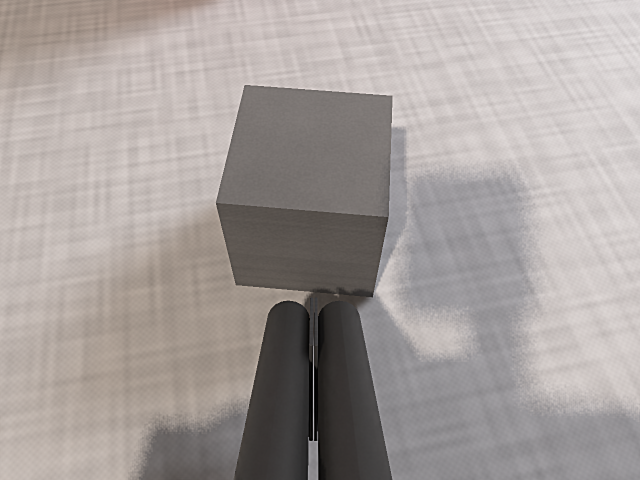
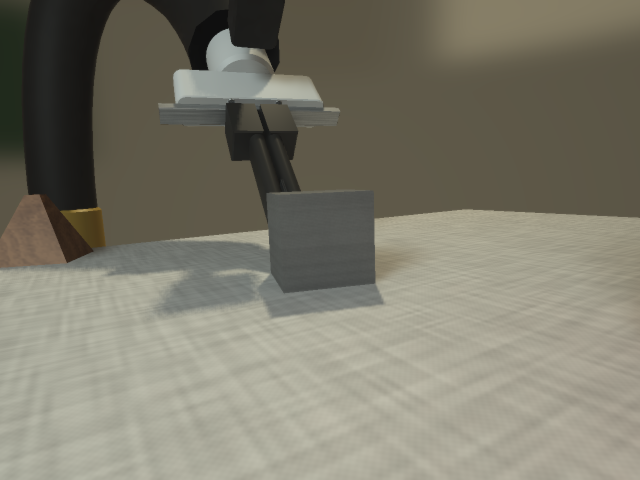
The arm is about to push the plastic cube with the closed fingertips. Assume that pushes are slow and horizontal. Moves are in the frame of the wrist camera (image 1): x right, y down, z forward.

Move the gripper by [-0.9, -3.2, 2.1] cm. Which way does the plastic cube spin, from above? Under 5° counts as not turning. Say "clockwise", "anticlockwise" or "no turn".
clockwise
